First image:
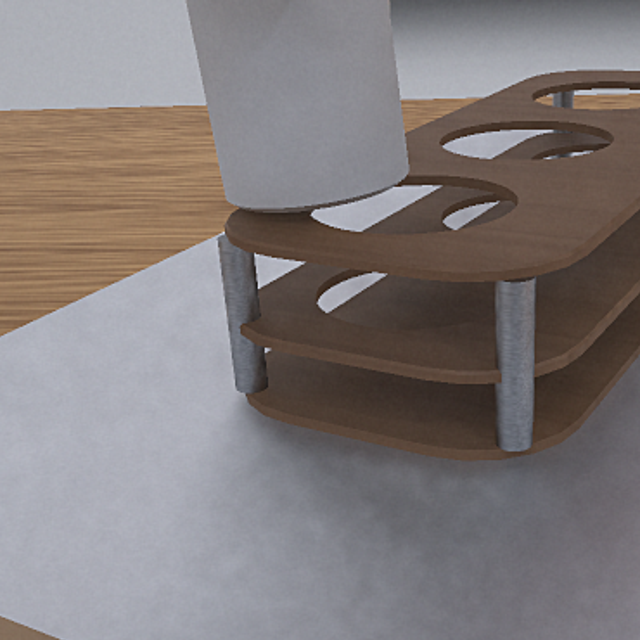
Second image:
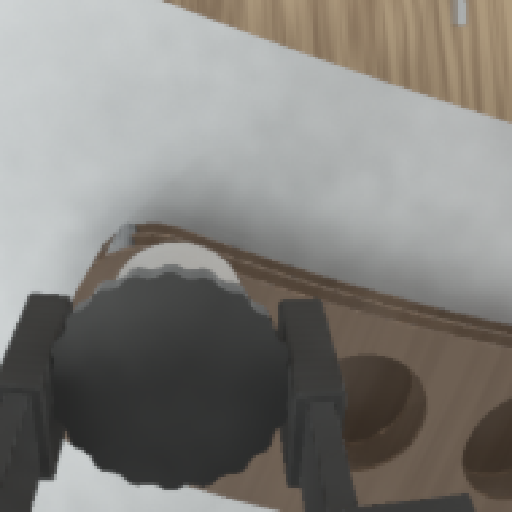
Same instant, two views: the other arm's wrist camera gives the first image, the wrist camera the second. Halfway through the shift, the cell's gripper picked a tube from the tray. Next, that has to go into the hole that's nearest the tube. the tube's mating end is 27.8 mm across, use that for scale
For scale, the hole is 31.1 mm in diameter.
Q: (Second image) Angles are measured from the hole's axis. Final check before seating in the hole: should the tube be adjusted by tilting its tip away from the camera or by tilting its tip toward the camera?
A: It should be adjusted by tilting its tip 5° toward the camera.

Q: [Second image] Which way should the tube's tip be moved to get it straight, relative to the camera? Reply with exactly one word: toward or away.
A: toward

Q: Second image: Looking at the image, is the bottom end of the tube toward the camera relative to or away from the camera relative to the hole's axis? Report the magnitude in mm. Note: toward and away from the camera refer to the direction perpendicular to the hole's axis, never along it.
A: toward, 14 mm

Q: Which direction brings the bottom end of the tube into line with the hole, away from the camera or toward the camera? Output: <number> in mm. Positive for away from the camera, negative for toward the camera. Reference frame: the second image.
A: 14

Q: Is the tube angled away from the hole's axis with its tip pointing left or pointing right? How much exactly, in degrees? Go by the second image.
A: 0°
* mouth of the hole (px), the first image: x=412, y=202
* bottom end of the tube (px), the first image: x=318, y=188
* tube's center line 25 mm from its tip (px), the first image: x=289, y=13
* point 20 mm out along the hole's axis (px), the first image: x=407, y=61
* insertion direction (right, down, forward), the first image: [0.05, 0.89, 0.46]
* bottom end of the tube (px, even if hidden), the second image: x=177, y=304
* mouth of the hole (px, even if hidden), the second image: x=174, y=361
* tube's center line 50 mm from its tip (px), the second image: x=171, y=372
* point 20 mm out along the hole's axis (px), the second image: x=170, y=397
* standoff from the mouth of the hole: 2 mm
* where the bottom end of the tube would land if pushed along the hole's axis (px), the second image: x=177, y=301
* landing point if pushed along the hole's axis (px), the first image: x=319, y=200
